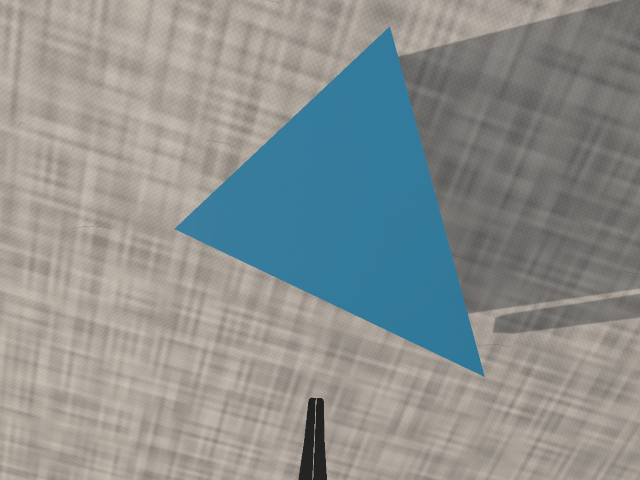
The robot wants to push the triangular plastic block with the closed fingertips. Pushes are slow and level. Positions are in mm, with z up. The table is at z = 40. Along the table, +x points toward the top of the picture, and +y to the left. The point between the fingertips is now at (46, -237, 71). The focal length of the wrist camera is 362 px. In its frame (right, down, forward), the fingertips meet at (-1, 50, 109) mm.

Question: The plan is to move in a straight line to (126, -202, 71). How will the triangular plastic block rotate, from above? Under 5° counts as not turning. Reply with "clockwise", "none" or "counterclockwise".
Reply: clockwise

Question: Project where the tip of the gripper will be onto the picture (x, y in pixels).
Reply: (173, 132)
